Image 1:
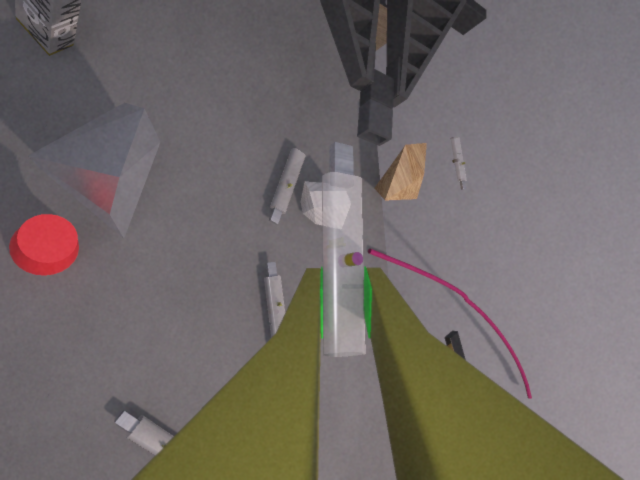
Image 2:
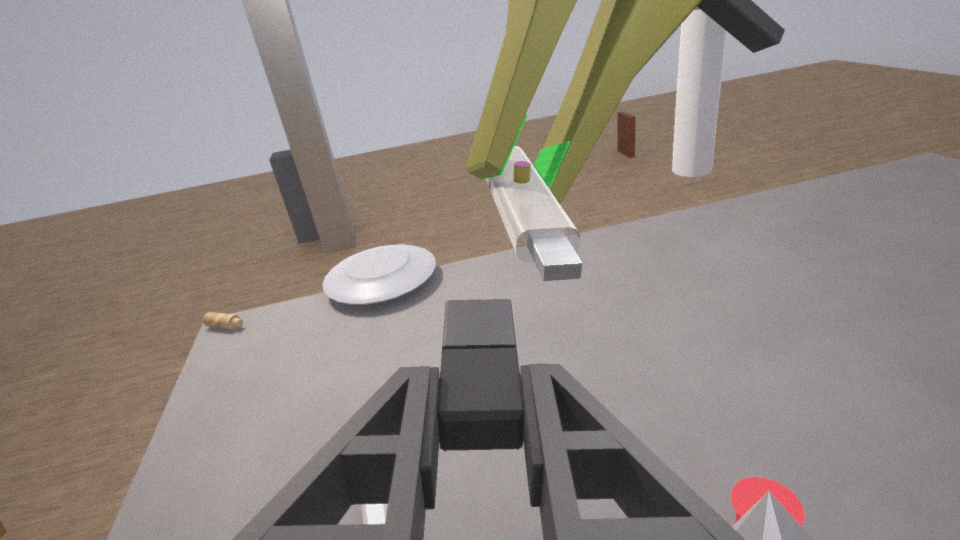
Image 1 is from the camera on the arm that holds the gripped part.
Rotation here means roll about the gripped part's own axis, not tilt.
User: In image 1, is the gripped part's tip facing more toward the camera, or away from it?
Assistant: away

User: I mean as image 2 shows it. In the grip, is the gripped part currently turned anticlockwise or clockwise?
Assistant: anticlockwise

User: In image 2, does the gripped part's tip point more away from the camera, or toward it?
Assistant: toward

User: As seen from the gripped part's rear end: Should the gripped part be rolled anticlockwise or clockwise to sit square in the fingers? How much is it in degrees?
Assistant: 31° anticlockwise
